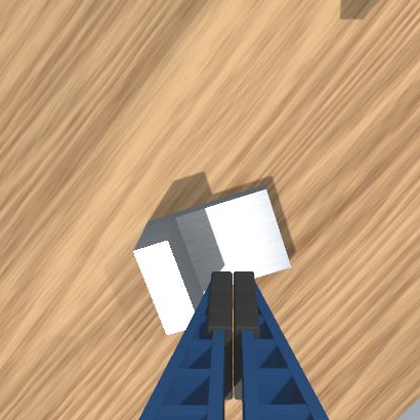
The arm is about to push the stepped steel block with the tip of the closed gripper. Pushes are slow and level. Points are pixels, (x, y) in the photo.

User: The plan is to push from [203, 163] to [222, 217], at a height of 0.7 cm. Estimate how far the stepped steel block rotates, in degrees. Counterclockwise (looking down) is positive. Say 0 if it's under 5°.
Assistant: -22
